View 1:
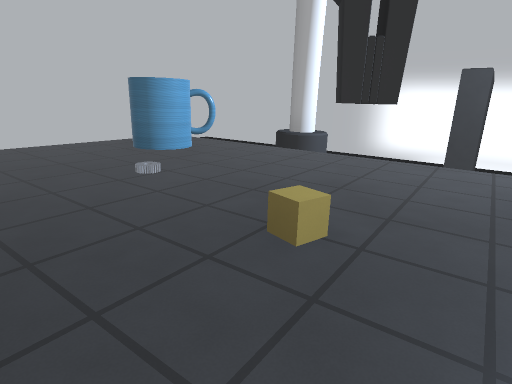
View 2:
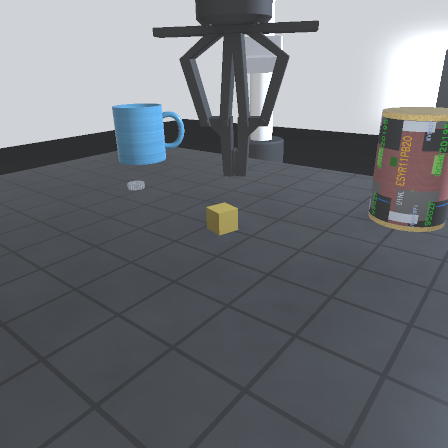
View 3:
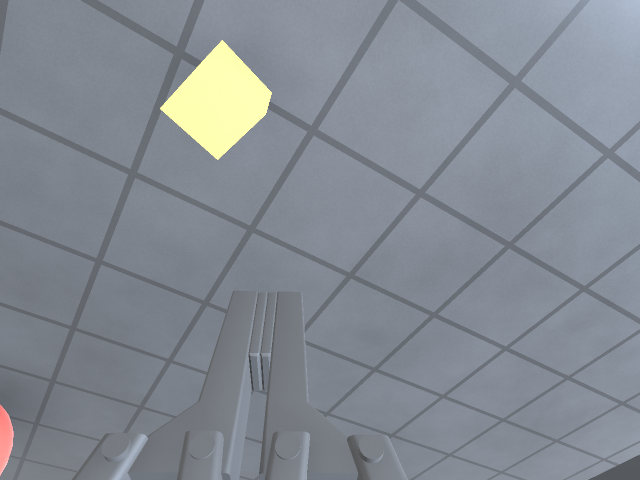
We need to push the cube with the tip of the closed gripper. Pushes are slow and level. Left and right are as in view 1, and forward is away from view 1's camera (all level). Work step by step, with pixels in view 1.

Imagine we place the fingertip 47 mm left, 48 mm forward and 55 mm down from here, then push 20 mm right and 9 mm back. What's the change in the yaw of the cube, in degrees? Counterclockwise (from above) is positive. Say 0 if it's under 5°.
Center of mass: (298, 213)
Path: (238, 204) to (275, 210)
Looking along the push, its line passes 8 mm right of the center of mass.
Pushing on the right turns it counterclockwise.
Answer: 20
